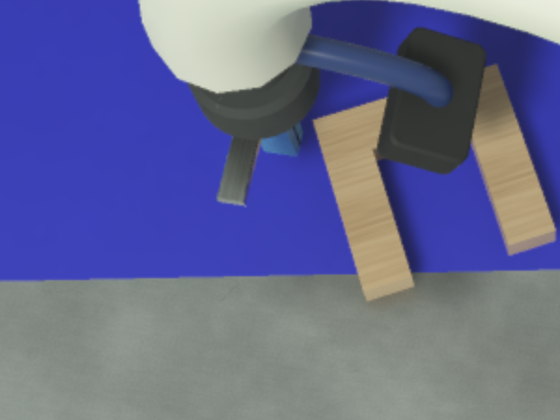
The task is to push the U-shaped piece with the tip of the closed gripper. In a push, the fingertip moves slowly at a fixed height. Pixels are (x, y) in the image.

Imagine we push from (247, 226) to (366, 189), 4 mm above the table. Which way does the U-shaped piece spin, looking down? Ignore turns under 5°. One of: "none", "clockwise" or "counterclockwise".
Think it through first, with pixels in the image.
In the image, it goes mostly right.
The center of mass is at (429, 167).
The push's line passes through the center of mass.
Pushing right, through the center of mass, slides it with almost no turn.
Answer: none
